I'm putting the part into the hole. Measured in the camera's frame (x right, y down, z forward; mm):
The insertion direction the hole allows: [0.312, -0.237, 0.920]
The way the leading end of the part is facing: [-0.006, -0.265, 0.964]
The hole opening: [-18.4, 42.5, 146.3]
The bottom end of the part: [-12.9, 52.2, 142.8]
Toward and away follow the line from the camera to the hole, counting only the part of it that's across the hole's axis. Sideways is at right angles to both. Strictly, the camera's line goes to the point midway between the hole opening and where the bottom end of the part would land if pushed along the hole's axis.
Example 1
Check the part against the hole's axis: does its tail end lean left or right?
right
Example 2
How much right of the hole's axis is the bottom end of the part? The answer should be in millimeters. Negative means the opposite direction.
+10.6
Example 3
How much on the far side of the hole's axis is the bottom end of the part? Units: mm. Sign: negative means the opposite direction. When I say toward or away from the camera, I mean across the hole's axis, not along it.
+3.2
